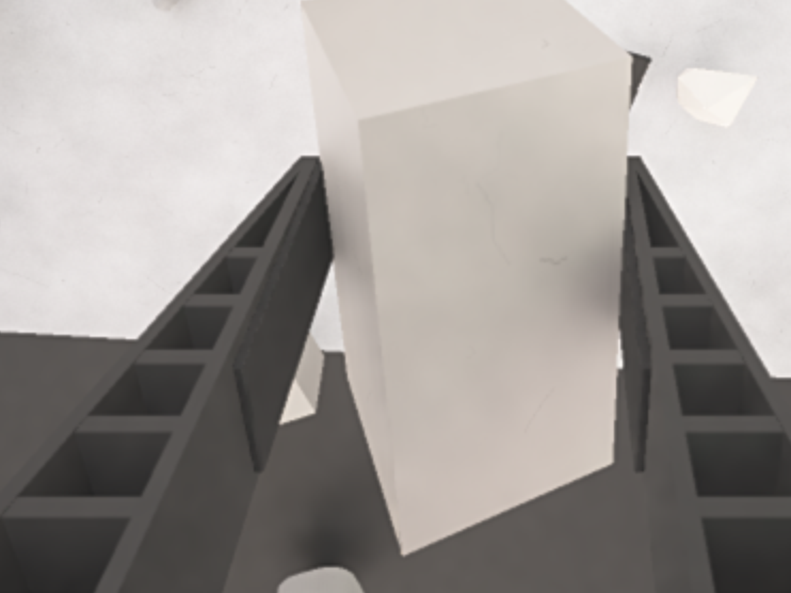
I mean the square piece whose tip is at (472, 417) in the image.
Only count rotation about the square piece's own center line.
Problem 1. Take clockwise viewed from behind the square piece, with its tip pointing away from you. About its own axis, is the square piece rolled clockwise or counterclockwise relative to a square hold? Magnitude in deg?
25 degrees counterclockwise
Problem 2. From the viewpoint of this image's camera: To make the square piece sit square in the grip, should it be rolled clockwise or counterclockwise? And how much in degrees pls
25 degrees clockwise
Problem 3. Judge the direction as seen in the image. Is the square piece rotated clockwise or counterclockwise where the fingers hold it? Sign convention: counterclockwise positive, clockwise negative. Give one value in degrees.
25
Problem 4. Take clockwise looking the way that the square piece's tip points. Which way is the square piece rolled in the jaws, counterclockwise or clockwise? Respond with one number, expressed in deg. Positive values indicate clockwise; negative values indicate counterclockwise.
-25
